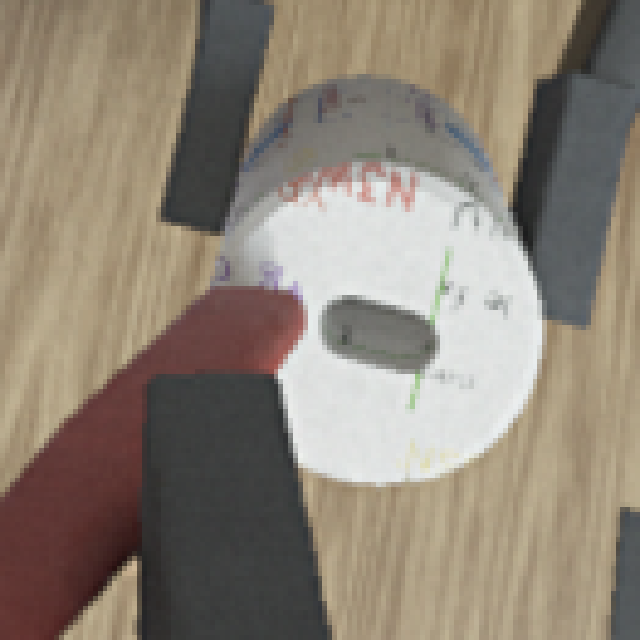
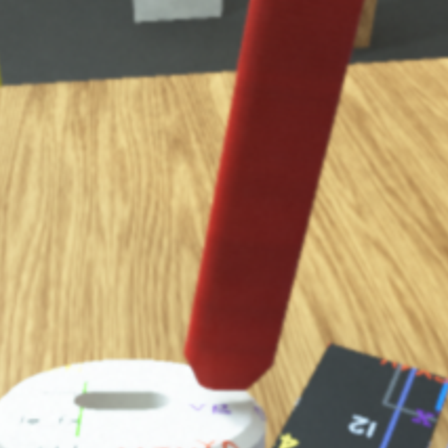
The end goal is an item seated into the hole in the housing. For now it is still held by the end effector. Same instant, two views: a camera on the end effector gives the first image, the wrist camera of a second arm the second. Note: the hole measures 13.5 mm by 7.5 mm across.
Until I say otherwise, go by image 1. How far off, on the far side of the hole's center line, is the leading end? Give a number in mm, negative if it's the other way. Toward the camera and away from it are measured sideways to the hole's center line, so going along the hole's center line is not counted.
-3
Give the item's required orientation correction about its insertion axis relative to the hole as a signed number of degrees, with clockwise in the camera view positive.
13.8°
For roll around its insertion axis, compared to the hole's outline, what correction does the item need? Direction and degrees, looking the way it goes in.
Clockwise 13.8°
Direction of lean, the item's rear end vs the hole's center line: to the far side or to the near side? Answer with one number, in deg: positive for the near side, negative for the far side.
7.3
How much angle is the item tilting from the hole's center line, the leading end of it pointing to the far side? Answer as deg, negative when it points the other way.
7.3
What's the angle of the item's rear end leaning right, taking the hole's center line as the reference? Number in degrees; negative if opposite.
-6.9
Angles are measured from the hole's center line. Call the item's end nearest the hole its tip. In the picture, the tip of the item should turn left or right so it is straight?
left
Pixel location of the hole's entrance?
[378, 335]
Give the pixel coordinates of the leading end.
[257, 308]
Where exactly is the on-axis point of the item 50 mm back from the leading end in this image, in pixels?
[155, 425]
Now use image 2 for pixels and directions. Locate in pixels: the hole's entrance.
[121, 400]
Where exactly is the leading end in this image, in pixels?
[223, 384]
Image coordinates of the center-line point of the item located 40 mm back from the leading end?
[292, 68]
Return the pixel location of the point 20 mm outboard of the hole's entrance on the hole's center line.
[121, 254]
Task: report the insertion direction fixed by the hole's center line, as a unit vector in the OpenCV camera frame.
[0.00, 0.95, 0.31]
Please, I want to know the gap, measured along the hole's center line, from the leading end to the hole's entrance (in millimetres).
2 mm
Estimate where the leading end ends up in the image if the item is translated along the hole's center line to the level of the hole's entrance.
[222, 400]
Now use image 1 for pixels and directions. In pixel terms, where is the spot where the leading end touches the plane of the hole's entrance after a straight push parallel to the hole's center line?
[258, 302]
